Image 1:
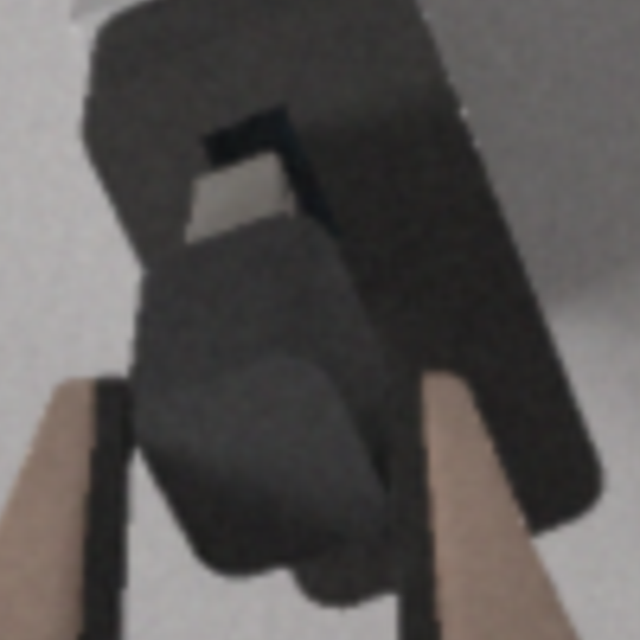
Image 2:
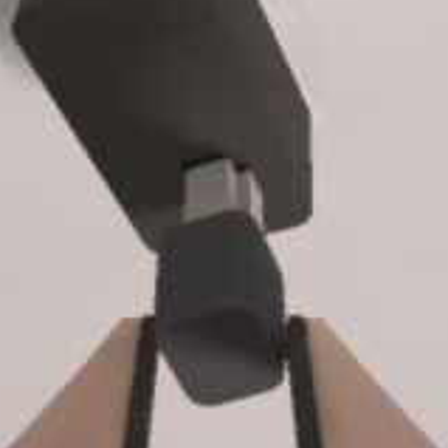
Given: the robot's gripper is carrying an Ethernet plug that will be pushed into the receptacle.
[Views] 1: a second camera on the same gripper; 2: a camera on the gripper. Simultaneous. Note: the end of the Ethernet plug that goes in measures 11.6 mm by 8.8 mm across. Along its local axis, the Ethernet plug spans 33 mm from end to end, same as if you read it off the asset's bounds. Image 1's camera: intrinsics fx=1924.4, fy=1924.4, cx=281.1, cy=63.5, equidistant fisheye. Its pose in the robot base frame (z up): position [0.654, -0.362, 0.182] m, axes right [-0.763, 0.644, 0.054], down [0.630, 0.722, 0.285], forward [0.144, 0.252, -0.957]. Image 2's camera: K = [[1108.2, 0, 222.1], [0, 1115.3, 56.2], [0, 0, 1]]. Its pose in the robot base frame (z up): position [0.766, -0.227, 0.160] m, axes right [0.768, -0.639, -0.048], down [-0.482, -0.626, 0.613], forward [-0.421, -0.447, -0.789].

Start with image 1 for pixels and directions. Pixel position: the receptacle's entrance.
(270, 187)
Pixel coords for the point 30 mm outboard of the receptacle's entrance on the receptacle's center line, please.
(293, 344)
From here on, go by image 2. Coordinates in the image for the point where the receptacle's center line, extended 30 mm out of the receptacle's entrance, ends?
(205, 343)
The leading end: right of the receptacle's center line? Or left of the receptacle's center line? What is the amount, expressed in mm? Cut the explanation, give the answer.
right, 0.7 mm
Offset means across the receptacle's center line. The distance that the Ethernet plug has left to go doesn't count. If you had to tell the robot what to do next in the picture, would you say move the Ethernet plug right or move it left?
I'd say move it left.
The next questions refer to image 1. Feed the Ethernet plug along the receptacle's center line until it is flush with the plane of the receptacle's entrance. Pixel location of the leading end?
(260, 209)
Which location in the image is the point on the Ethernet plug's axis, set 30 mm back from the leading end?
(262, 442)
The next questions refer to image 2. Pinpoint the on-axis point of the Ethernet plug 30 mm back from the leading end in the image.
(221, 338)
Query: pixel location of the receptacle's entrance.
(217, 184)
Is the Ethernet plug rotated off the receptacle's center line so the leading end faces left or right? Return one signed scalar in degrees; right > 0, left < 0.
-2
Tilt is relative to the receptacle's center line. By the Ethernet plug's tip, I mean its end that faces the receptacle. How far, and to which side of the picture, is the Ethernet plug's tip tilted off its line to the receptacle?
2° to the left
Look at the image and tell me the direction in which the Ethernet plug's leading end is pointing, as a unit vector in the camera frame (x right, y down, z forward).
[0.00, -0.52, 0.86]
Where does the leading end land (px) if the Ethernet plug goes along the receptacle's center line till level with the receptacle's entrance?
(222, 175)
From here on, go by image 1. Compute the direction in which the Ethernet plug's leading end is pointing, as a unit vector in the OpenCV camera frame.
[-0.01, -0.40, 0.92]
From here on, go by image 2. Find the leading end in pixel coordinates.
(221, 192)
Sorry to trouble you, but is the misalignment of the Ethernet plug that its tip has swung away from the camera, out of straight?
Yes
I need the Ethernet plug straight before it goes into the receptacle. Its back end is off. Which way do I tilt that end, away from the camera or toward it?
Away from the camera.
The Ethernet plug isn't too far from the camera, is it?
No, it isn't.
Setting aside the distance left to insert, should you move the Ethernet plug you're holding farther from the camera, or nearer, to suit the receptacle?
Farther
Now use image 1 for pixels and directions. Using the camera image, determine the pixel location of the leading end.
(262, 225)
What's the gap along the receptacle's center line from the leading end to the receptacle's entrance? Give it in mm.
3.6 mm
